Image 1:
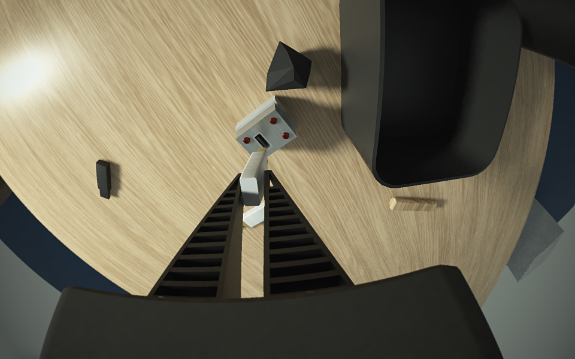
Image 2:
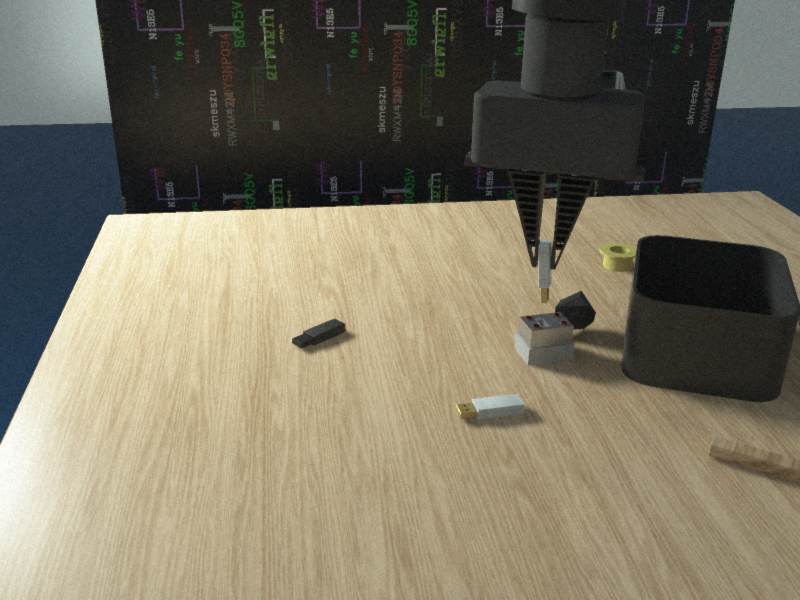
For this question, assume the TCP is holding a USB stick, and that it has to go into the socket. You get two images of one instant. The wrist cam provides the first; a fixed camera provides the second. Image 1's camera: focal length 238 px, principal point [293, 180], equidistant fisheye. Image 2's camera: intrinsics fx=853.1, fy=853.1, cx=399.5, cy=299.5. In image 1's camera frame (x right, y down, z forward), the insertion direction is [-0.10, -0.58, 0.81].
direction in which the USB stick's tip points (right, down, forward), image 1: [0.02, -0.44, 0.90]
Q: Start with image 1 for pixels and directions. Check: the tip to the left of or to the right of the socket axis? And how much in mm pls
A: 1 mm right
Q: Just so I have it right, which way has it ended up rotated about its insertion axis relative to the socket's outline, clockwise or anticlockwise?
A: Clockwise
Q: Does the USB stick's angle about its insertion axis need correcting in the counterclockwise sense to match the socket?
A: Yes.
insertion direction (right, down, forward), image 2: [-0.01, 0.90, 0.44]
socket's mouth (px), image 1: [262, 141]
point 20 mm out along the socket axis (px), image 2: [544, 298]
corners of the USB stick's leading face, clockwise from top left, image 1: [258, 147], [266, 147], [268, 165], [261, 165]
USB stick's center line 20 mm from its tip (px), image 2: [545, 275]
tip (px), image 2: [545, 301]
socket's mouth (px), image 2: [542, 322]
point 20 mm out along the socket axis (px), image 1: [262, 156]
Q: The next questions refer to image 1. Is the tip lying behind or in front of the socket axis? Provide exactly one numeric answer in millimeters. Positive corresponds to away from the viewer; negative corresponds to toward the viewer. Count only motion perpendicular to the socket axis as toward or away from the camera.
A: +1
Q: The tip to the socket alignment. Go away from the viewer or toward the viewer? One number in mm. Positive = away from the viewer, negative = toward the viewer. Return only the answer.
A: -1
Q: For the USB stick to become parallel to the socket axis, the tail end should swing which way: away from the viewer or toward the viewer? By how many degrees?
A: 8.8° away
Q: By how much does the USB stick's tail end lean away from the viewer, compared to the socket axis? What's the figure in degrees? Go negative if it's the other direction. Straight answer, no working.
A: -8.8
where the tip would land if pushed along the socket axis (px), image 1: [263, 143]
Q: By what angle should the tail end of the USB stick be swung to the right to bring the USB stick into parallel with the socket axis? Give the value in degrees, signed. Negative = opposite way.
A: +7.5
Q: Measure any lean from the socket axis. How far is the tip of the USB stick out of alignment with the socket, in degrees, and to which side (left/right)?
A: 7.5 degrees, right
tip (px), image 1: [263, 156]
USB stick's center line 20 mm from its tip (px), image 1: [258, 169]
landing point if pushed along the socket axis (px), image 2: [542, 323]
